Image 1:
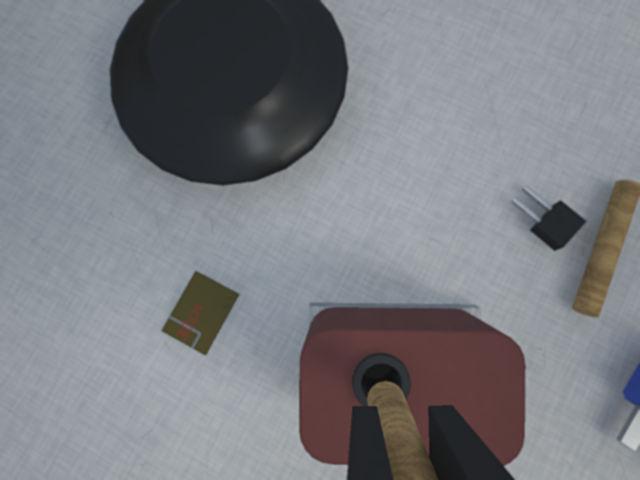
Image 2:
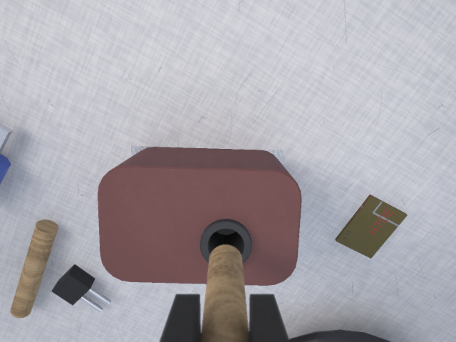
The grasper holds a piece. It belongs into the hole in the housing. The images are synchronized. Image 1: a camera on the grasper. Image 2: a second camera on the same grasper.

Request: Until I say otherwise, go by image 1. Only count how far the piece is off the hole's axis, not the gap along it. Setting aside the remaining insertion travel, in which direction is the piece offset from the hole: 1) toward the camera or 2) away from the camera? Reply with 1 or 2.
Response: 2
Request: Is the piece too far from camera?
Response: Yes
